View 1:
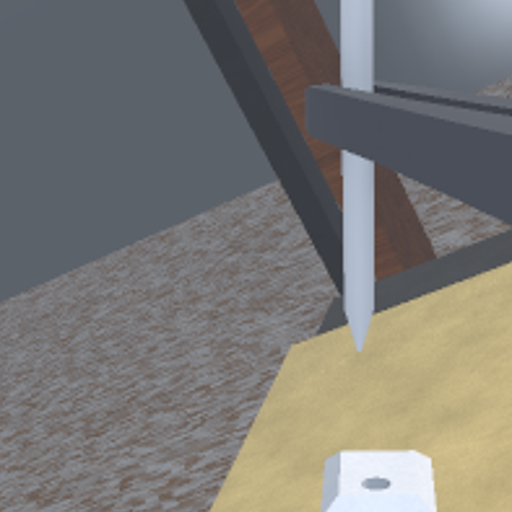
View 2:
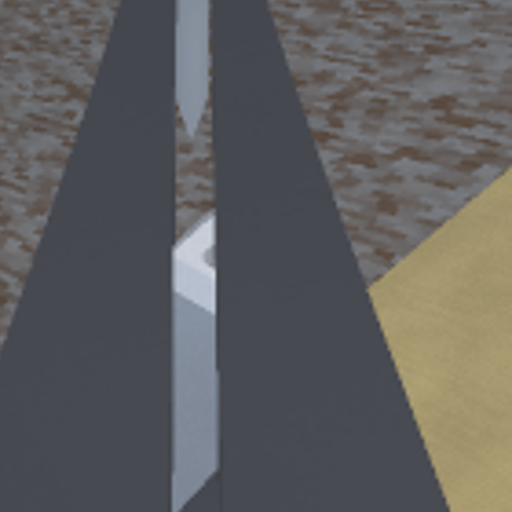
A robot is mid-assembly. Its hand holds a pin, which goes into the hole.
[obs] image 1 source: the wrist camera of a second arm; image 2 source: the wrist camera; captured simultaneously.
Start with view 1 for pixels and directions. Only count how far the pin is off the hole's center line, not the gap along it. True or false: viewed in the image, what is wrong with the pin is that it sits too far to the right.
False
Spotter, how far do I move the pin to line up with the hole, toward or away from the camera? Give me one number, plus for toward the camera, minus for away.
-2.7 mm
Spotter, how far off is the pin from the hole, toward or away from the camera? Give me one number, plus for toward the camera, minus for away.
+2.7 mm
